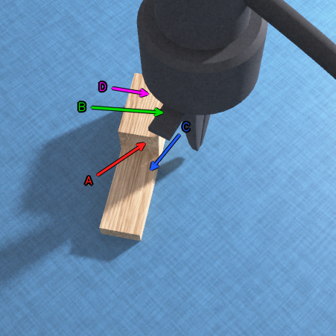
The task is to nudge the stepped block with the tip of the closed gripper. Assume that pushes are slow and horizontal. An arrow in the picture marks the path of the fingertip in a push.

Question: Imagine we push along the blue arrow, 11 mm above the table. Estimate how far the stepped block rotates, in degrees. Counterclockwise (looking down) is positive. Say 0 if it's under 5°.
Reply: -7
